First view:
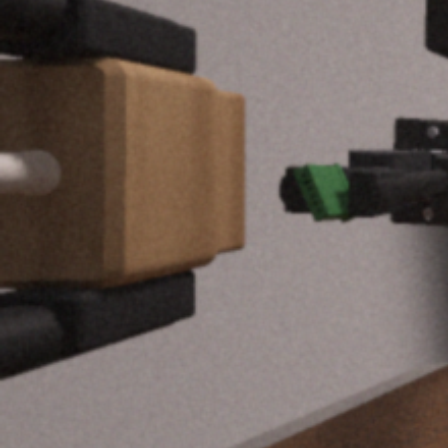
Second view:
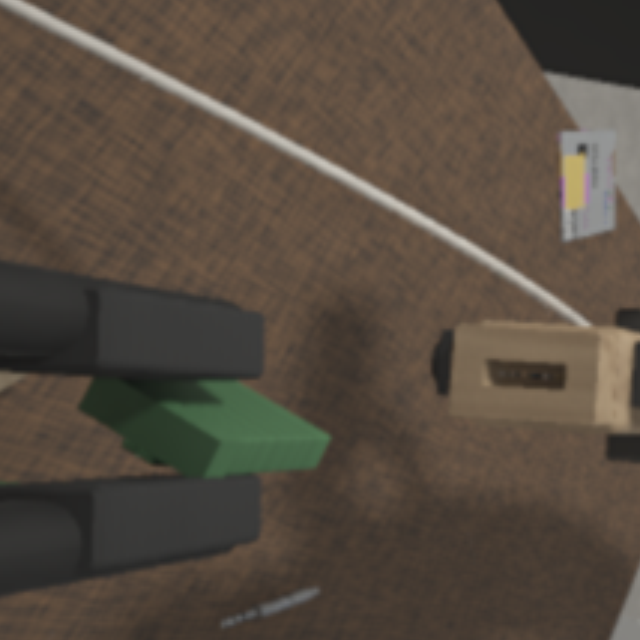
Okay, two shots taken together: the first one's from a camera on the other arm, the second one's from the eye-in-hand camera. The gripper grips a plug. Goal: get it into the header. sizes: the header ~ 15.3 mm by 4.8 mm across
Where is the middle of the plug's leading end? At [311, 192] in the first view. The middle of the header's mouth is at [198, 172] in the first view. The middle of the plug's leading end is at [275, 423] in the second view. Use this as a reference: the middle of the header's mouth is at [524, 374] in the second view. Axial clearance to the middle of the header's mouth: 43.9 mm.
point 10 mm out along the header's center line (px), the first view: [243, 171]
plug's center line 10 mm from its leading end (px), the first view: [334, 192]
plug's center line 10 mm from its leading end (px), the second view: [189, 424]
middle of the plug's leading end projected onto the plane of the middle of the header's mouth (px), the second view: [490, 422]
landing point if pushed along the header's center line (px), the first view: [148, 204]
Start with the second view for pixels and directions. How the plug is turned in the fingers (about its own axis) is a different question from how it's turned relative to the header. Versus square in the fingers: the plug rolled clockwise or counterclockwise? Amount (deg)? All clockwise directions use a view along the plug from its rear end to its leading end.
clockwise, 28 degrees
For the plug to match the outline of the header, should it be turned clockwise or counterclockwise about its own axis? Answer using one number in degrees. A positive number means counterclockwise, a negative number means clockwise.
+24
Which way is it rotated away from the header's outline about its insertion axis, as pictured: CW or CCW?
CW
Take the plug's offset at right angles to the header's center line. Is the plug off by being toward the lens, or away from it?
Away from the lens, 5.7 mm.
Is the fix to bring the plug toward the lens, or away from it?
Toward the lens, 5.7 mm.
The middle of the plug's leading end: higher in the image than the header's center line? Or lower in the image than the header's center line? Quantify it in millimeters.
lower, 8.8 mm
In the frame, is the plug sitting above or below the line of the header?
Below
